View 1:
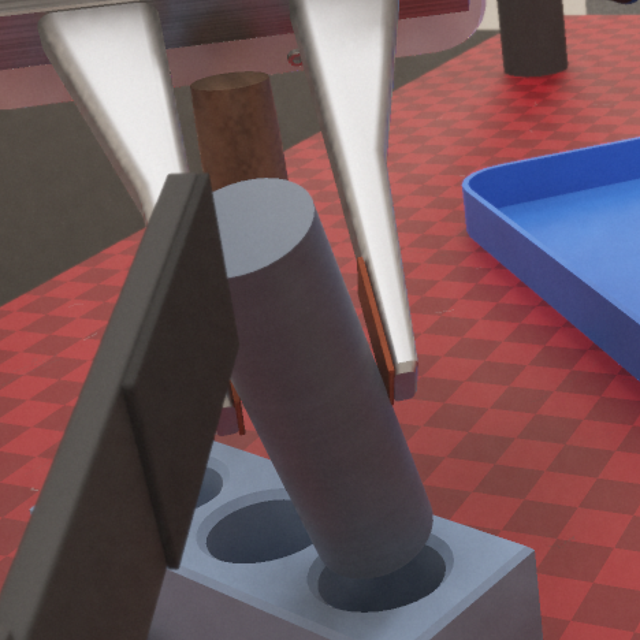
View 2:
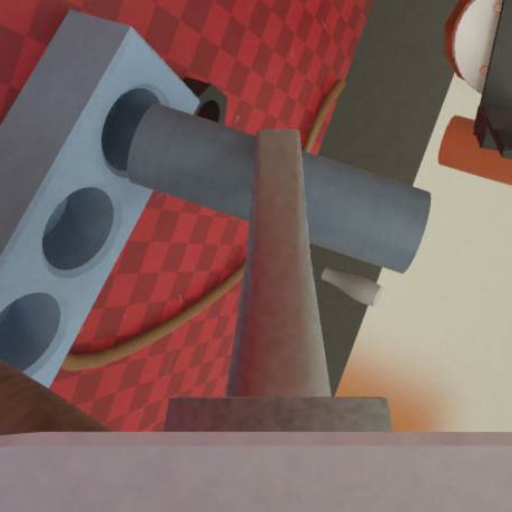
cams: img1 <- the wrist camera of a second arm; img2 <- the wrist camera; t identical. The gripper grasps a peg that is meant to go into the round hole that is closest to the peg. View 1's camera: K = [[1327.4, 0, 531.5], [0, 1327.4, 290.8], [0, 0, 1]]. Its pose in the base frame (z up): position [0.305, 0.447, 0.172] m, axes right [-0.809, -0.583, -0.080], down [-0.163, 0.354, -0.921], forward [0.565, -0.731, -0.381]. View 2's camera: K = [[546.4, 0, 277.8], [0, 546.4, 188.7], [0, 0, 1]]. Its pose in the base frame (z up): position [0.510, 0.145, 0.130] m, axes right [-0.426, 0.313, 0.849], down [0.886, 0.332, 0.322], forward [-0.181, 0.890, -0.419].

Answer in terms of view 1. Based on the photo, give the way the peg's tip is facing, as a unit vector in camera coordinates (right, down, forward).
[0.18, 0.72, 0.67]

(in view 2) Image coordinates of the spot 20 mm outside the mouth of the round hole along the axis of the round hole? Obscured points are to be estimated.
[187, 150]

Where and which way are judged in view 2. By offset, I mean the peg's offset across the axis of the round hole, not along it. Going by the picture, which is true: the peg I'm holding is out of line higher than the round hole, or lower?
lower

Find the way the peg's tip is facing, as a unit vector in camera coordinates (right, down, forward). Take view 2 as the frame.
[-0.95, -0.31, 0.06]

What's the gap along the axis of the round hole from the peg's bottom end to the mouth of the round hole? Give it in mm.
7.3 mm

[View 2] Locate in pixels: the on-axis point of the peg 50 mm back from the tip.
[300, 194]

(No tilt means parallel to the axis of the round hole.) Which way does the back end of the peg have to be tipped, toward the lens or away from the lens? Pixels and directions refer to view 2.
Toward the lens

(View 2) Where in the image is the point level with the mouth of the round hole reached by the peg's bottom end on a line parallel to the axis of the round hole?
[129, 136]

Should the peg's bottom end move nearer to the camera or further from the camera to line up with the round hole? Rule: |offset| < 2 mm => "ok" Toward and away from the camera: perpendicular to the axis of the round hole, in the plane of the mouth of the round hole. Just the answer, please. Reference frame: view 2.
further

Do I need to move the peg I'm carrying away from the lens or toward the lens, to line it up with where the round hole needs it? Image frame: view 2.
I need to move it away from the lens.

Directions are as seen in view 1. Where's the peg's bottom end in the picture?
[374, 527]

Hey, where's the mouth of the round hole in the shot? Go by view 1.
[380, 567]

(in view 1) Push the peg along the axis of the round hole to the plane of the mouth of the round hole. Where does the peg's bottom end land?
[378, 556]

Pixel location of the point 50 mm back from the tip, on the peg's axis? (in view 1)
[304, 369]

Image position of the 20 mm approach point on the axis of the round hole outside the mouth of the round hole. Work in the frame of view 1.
[368, 486]

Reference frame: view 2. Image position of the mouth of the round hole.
[138, 131]

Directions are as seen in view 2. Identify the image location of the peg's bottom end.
[146, 143]
